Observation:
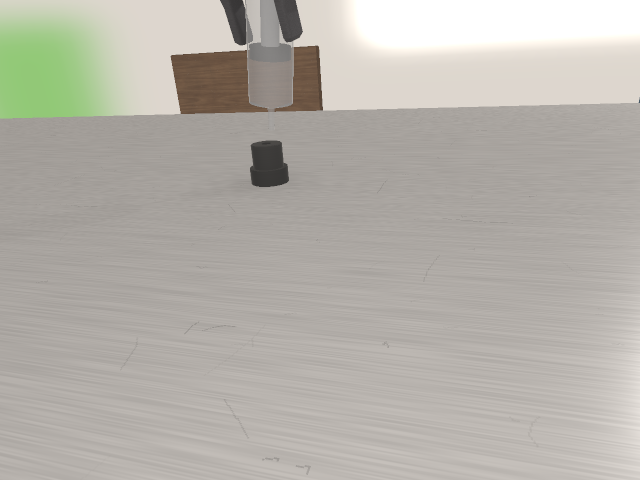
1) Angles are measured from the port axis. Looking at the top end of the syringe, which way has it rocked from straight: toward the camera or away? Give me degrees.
Toward the camera, 8°
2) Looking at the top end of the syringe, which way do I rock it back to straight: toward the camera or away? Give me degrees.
Away from the camera, 8°
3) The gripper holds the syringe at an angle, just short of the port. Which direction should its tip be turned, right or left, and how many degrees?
Right, 5 degrees
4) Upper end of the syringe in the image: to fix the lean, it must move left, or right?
left
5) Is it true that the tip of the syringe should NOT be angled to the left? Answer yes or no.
yes
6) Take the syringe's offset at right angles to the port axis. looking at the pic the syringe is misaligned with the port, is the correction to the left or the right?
to the left
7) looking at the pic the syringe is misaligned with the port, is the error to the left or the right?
to the right
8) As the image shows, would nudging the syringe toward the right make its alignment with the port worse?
Yes
